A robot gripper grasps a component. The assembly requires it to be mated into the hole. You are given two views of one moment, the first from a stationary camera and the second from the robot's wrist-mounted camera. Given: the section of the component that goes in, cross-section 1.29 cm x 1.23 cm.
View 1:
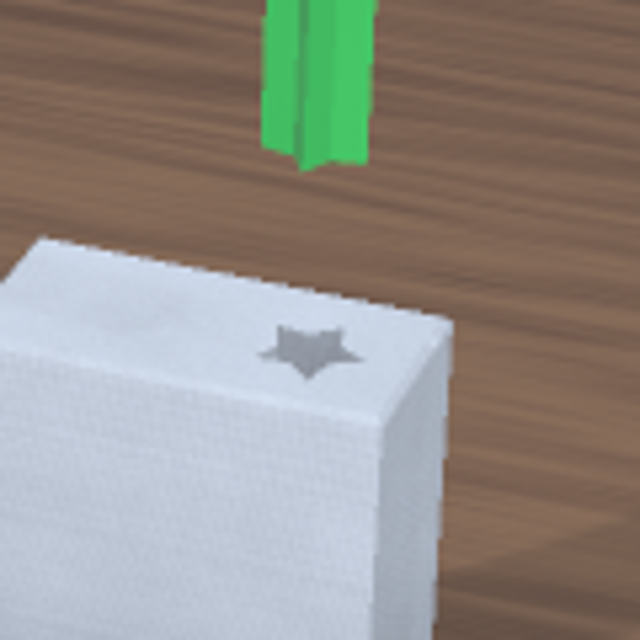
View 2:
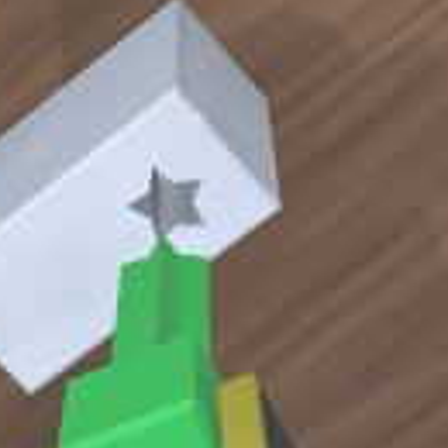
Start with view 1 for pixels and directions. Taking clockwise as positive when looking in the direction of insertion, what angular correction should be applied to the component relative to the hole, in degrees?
-15.1°
